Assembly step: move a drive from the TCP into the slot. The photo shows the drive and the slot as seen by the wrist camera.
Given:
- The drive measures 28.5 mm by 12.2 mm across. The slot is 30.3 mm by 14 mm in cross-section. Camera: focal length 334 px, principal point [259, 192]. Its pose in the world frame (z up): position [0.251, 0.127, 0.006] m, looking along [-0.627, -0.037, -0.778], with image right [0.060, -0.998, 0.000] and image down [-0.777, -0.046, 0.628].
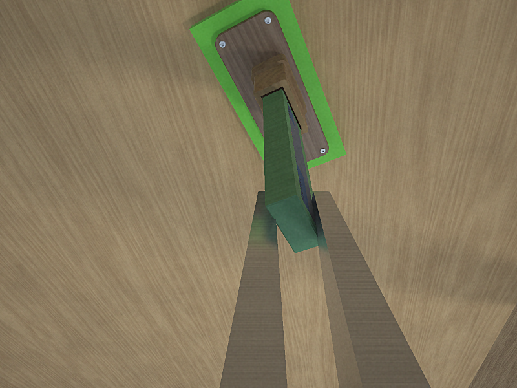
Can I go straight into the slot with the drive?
Yes. It's lined up and straight, so push it straight in.
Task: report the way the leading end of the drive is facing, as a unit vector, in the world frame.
[0.00, 0.00, -1.00]
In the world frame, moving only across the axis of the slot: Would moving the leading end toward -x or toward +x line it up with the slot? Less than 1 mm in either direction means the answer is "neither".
neither
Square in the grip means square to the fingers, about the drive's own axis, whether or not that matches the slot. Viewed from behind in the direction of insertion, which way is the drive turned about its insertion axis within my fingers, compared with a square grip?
Anticlockwise
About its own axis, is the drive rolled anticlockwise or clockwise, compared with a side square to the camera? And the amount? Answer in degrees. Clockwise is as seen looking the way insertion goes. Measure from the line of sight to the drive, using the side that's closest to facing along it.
Anticlockwise, 16.9°
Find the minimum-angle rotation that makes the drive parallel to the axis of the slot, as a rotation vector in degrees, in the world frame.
[0, 0, 0]
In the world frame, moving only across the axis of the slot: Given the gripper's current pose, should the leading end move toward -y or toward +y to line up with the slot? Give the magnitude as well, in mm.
0 mm
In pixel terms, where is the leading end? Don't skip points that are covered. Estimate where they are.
[282, 113]
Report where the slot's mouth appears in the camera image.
[282, 113]
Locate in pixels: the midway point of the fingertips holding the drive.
[293, 196]
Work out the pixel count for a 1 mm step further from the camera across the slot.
1.5
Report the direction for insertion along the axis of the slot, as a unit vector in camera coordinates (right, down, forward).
[0.00, -0.63, 0.78]
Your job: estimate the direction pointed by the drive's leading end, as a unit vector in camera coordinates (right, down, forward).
[0.00, -0.63, 0.78]
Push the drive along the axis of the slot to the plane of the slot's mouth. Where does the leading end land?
[282, 113]
